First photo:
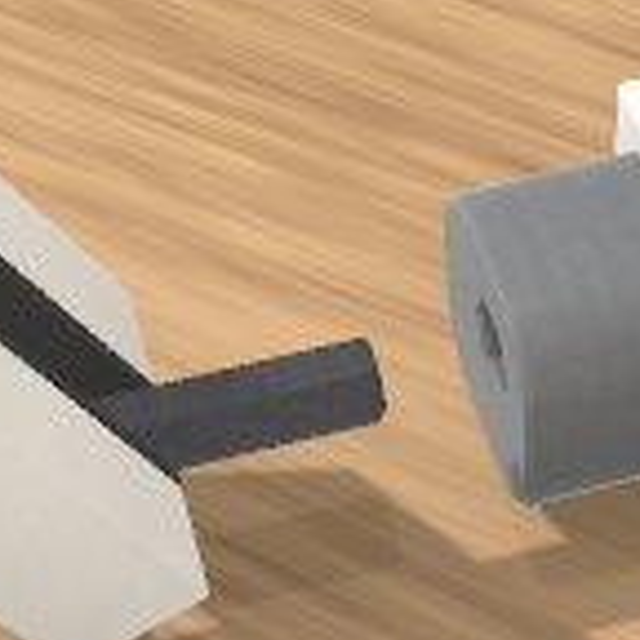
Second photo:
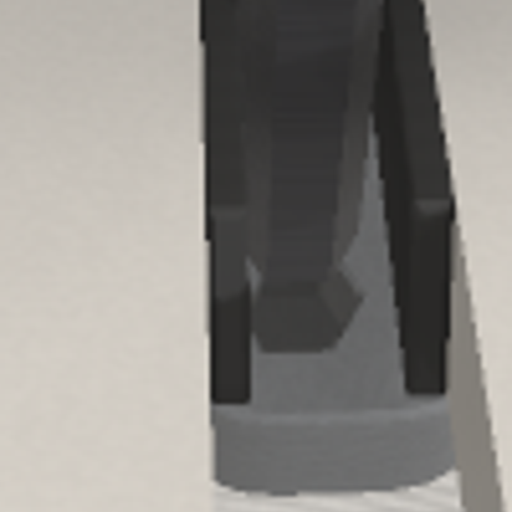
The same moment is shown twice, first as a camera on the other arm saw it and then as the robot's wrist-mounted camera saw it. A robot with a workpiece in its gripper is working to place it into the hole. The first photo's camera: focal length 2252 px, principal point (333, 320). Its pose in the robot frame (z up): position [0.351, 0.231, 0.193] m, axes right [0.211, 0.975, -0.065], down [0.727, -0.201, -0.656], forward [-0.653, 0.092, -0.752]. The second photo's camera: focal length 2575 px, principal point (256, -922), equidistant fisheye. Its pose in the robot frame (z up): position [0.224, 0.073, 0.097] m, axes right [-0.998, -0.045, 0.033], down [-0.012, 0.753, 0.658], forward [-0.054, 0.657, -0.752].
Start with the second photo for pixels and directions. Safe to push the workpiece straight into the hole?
Yes. It's lined up and straight, so push it straight in.
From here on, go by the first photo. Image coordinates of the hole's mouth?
(492, 349)
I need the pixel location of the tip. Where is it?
(376, 378)
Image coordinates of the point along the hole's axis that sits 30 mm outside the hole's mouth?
(200, 419)
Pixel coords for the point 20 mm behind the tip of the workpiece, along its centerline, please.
(180, 425)
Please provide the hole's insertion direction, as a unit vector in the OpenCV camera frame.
[0.97, -0.23, 0.12]
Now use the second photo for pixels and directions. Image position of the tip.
(295, 236)
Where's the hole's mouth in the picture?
(293, 295)
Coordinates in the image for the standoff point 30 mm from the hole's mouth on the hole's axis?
(302, 137)
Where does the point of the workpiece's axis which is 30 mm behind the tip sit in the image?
(307, 58)
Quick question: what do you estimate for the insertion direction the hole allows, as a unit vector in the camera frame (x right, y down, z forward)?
[-0.01, 0.75, 0.66]
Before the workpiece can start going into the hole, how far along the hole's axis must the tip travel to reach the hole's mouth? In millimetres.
12.0 mm
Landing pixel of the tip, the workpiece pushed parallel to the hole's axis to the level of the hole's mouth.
(292, 294)
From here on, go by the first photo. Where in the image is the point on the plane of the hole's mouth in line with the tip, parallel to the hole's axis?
(492, 351)
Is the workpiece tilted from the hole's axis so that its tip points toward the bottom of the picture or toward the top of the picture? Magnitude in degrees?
0°
